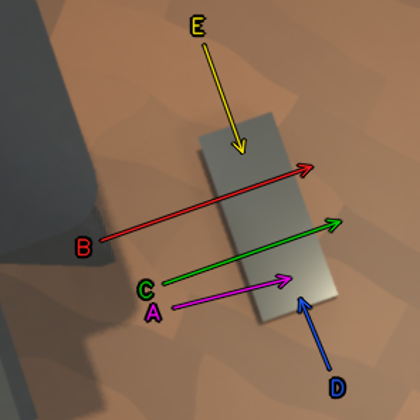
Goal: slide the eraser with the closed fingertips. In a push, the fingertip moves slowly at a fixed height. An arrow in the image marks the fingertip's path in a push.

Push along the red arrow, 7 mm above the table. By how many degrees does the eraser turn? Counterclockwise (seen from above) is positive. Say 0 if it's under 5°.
-47

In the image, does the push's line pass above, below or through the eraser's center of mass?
Above it

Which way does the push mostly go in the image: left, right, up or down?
right

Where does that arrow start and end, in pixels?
From (101, 240) to (311, 166)
